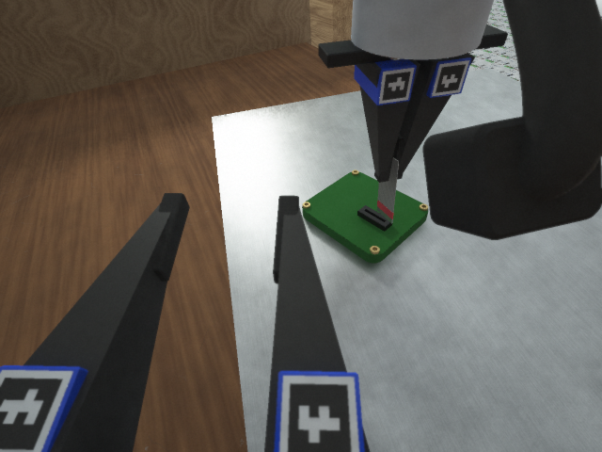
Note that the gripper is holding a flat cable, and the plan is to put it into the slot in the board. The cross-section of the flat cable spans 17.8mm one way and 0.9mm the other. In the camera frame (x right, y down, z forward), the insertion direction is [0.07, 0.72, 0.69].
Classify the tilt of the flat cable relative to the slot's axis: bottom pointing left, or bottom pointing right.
Right
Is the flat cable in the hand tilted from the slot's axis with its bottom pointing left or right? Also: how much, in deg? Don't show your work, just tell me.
Right, 3°
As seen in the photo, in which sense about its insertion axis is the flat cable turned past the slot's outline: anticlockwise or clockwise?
clockwise
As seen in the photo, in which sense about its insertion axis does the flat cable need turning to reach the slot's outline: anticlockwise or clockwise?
anticlockwise
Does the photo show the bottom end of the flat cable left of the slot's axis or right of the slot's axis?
Right
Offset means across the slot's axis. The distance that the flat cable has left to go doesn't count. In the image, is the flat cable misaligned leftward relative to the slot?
No
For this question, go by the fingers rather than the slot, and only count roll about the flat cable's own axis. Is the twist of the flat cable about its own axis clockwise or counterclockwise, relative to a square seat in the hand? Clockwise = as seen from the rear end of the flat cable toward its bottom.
Counterclockwise
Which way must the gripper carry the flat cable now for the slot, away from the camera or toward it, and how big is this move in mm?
Away from the camera, 8 mm.
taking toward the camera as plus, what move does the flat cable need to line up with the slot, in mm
-8 mm
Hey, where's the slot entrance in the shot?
[375, 215]
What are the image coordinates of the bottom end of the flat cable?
[384, 216]
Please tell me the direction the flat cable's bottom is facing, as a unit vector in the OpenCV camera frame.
[0.11, 0.75, 0.66]
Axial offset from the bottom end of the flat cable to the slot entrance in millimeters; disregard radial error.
7 mm
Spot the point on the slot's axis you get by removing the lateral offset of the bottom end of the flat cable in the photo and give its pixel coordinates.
[375, 208]
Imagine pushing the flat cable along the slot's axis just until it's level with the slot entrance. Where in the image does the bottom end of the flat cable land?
[383, 223]
